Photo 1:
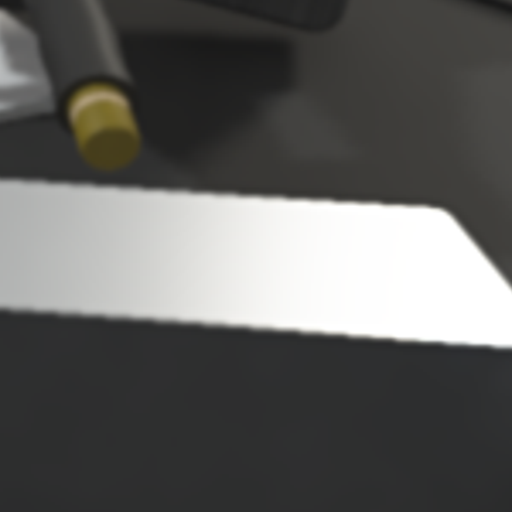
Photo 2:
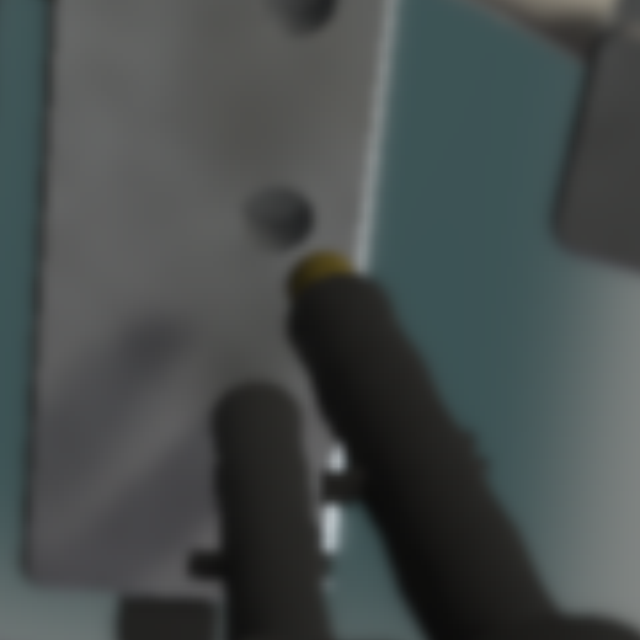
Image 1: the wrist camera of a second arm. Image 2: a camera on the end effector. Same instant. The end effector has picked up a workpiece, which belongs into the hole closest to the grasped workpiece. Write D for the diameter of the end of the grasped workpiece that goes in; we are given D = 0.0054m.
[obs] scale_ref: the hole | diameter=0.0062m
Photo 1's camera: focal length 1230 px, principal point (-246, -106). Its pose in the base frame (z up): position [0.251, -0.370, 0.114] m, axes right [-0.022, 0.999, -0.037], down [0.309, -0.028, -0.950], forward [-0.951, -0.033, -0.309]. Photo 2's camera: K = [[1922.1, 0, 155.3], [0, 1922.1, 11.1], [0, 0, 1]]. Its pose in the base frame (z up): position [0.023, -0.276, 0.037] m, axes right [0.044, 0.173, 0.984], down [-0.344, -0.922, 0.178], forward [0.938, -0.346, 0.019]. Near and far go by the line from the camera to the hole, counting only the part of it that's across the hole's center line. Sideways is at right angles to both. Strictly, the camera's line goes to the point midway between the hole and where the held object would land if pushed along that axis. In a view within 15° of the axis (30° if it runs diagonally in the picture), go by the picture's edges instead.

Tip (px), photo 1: (110, 148)
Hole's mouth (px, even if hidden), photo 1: (122, 264)
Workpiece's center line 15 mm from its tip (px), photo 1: (78, 49)
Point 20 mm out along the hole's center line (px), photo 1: (68, 132)
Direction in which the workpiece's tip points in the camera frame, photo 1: [-0.03, 0.50, -0.87]
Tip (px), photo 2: (320, 280)
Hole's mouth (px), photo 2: (276, 220)
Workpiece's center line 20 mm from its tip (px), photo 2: (394, 431)
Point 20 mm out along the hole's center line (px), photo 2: (294, 346)
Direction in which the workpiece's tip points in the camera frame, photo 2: [-0.16, -0.36, 0.92]
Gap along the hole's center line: 14.2 mm
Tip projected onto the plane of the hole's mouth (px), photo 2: (305, 196)
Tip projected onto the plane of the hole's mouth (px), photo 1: (154, 245)

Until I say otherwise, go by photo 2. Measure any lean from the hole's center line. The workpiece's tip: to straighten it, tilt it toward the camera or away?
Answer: Away, by 2.0°.

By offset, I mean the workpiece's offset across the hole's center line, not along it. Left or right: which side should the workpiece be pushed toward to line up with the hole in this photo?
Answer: left

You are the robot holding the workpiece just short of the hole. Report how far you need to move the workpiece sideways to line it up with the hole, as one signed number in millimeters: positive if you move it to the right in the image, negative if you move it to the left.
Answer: -2.6 mm

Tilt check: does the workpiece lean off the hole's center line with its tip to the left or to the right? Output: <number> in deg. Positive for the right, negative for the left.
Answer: -8.7
